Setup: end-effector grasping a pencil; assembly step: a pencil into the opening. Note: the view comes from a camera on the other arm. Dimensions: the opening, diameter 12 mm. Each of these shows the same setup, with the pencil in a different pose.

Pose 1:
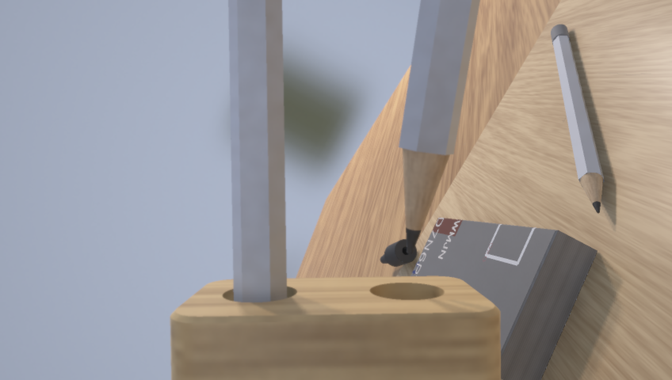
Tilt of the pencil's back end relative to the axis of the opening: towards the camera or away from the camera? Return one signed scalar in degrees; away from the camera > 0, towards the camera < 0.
-8
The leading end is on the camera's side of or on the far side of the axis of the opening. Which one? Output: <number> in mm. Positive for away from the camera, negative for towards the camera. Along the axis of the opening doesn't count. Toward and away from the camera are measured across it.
0.2
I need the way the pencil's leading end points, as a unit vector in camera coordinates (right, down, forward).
[-0.12, 0.98, 0.18]

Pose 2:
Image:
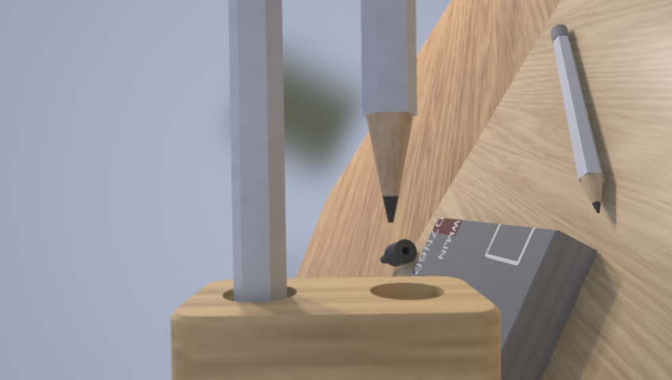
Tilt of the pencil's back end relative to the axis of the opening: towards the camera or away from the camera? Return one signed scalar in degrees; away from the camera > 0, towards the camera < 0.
1
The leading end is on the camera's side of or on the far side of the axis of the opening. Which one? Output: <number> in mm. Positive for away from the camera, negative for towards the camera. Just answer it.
-2.7
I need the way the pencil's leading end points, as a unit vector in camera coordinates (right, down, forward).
[0.01, 1.00, 0.00]

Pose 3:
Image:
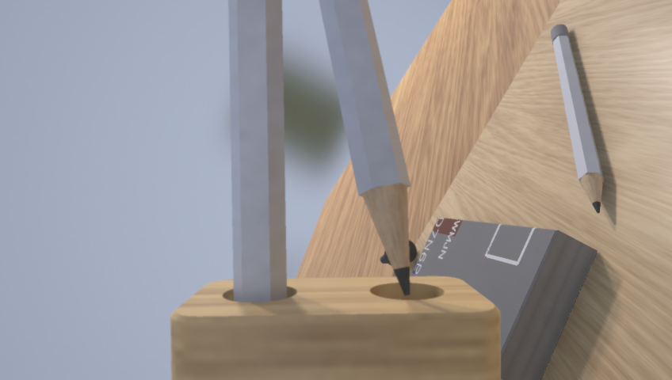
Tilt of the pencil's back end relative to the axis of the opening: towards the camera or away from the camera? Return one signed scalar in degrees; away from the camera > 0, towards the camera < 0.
13
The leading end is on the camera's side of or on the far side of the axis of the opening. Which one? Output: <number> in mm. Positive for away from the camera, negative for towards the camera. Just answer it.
-4.2
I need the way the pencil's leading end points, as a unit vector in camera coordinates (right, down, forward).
[0.18, 0.95, -0.24]

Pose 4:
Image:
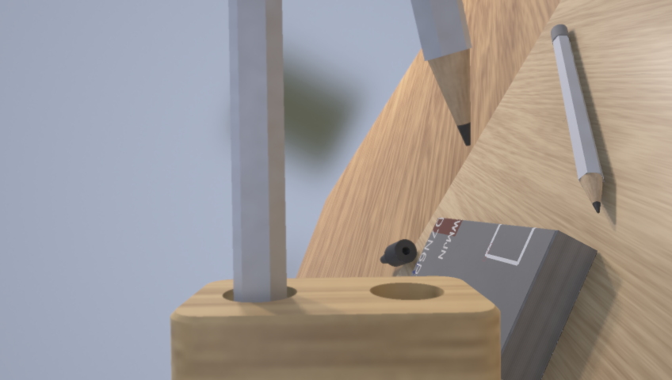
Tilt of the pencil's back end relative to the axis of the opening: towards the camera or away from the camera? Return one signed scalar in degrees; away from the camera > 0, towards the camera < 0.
-15
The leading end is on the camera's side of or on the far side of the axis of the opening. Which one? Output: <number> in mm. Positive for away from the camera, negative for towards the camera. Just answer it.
13.1
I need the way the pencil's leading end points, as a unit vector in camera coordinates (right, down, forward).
[0.27, 0.94, 0.21]

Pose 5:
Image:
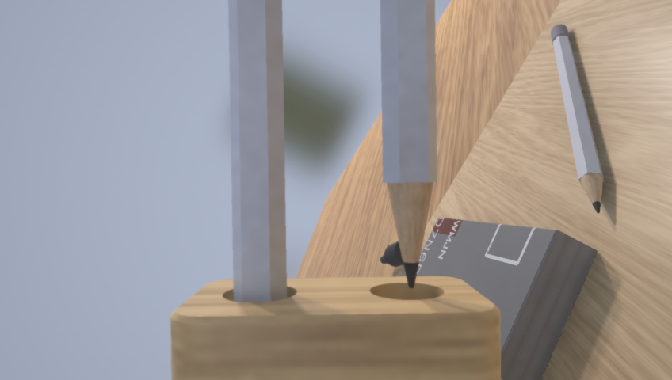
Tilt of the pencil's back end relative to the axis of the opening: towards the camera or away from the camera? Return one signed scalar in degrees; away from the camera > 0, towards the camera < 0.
0
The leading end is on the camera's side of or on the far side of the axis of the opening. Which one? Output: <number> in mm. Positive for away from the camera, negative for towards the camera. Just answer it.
-1.2
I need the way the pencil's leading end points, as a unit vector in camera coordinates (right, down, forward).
[0.02, 1.00, 0.01]

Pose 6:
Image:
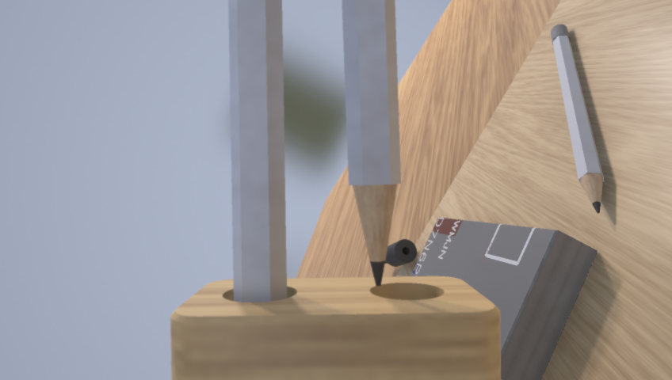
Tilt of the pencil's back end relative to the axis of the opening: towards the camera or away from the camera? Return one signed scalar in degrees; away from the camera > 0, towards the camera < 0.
-1
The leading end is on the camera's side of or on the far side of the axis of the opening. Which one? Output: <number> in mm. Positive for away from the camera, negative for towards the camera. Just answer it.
1.0
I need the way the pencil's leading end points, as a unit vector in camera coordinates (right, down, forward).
[0.04, 1.00, 0.03]

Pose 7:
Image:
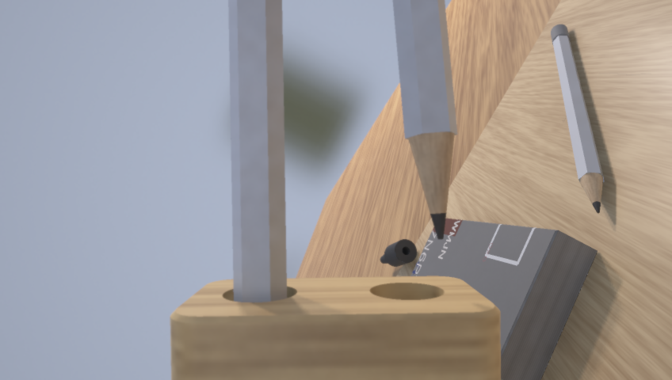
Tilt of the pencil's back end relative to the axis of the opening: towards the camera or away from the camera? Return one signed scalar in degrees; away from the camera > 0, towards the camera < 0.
4
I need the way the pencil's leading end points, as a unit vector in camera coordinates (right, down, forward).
[0.08, 0.99, -0.07]

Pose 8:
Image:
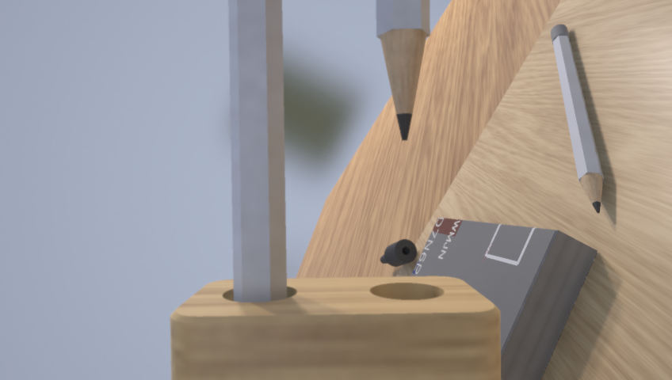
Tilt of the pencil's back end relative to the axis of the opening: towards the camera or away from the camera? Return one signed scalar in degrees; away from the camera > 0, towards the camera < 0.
0
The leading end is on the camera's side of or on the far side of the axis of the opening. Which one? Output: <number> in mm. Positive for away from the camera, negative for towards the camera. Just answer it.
0.0
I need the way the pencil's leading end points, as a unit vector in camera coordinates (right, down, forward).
[0.02, 1.00, 0.01]
